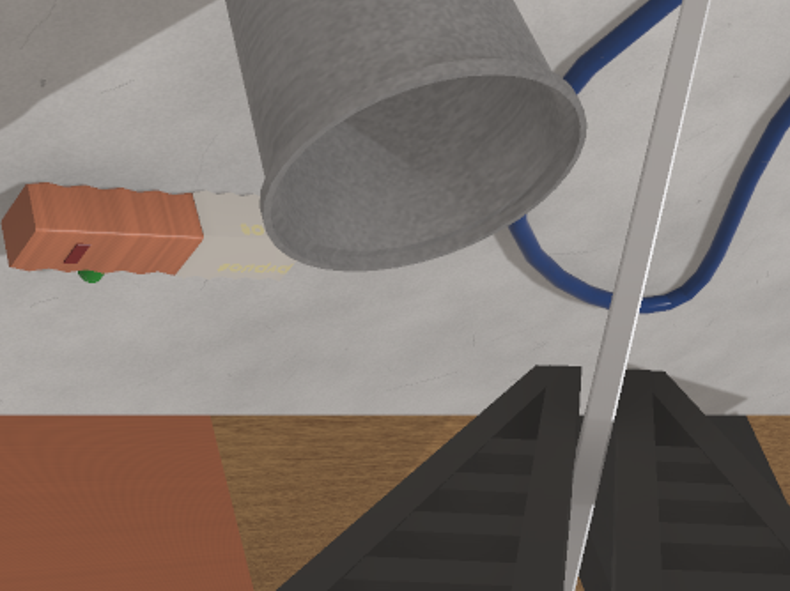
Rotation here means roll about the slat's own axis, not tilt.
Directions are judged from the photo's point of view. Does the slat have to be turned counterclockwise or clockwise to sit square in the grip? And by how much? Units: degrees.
Counterclockwise, 10 degrees
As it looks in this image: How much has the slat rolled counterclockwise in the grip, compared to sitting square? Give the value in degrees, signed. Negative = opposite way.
-10
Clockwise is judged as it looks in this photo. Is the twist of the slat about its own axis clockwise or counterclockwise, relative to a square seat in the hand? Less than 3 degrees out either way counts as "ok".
Clockwise
